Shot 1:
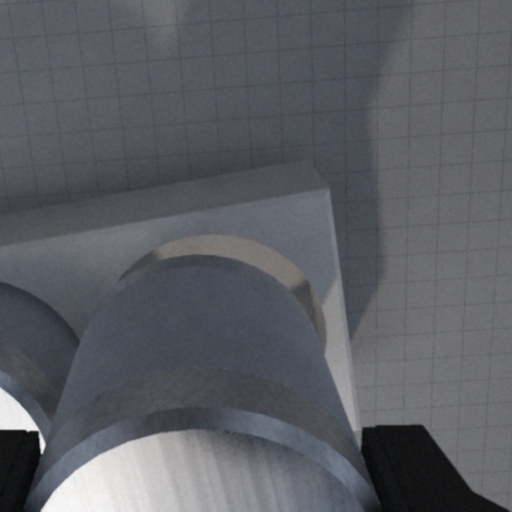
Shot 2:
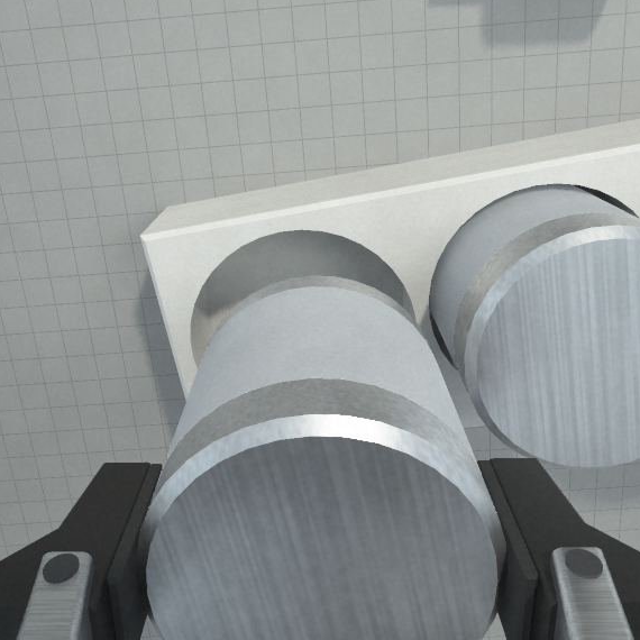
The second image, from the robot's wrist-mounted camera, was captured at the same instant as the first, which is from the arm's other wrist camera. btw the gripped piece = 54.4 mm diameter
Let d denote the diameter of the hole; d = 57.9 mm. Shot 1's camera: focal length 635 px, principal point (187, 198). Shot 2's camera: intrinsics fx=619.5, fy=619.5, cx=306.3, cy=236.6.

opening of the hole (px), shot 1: (212, 341)
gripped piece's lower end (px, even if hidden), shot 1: (199, 361)
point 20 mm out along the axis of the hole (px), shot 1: (215, 387)
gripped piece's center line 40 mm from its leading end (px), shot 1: (201, 488)
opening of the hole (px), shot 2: (303, 338)
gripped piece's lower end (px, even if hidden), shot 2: (317, 382)
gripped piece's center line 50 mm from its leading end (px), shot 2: (320, 546)
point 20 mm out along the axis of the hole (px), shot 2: (302, 378)
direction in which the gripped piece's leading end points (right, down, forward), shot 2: [0.01, -0.29, 0.96]
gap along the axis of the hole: 15.3 mm
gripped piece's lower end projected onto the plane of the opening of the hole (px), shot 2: (317, 351)
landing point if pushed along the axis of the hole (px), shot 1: (198, 328)

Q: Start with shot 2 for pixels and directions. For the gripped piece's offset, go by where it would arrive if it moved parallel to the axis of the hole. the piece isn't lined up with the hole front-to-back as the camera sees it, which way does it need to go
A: forward, toward the camera

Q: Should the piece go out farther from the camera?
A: No

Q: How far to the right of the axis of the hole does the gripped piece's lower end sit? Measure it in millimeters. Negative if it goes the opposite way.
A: 3.6

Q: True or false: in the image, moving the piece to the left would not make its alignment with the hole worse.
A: True

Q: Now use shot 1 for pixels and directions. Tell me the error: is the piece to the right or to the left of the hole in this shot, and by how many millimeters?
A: To the left, 3.4 millimeters

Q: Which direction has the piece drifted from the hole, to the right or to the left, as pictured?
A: It has drifted to the left.
